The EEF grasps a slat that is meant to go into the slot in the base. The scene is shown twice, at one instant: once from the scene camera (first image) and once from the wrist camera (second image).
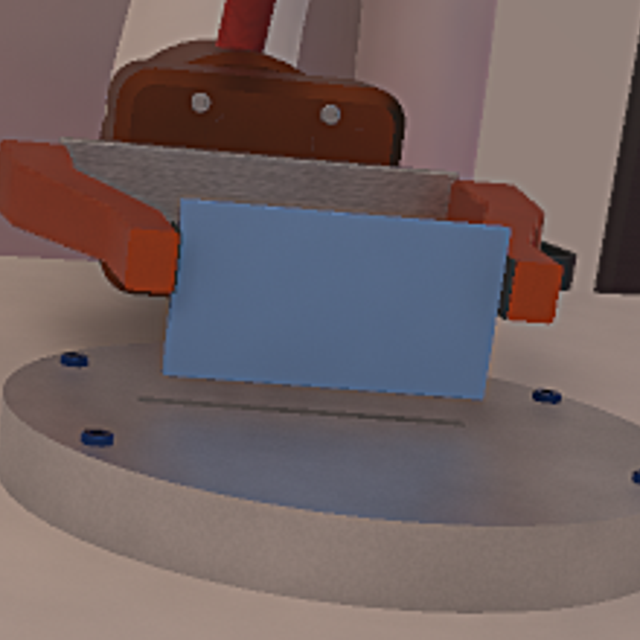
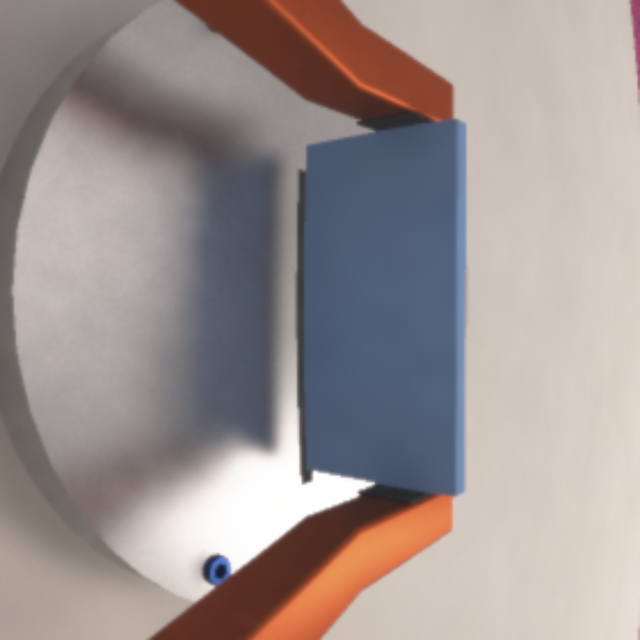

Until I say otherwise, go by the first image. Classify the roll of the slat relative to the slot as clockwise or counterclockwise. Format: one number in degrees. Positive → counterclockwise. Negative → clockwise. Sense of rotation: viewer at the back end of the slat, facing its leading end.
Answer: 0

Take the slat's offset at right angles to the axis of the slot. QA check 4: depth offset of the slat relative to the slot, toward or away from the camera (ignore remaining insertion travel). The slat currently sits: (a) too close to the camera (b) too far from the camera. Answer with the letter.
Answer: b

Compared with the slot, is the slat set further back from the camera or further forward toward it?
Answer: Further back
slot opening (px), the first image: [302, 411]
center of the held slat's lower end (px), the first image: [323, 386]
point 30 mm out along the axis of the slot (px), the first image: [321, 268]
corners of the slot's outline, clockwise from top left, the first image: [137, 396], [460, 420], [466, 426], [139, 401]
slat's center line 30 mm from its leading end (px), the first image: [342, 243]
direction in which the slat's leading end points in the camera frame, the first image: [-0.10, 0.95, 0.31]
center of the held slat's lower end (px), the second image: [308, 307]
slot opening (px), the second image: [303, 328]
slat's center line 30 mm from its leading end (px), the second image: [431, 307]
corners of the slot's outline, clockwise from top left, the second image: [298, 169], [312, 172], [313, 482], [300, 486]
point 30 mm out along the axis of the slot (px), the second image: [420, 331]
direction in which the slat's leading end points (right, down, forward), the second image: [-0.87, -0.03, 0.49]
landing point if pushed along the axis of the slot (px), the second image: [291, 307]
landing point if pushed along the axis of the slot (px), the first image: [320, 408]

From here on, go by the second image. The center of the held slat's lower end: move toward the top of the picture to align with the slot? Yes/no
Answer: no

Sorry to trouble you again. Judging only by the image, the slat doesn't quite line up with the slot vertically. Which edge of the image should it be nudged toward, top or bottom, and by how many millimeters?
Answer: Bottom, 4.4 mm

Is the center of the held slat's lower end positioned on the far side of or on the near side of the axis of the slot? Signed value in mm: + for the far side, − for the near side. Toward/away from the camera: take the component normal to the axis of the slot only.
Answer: -3.8

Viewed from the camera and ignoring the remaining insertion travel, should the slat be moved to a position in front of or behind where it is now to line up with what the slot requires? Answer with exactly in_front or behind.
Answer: behind
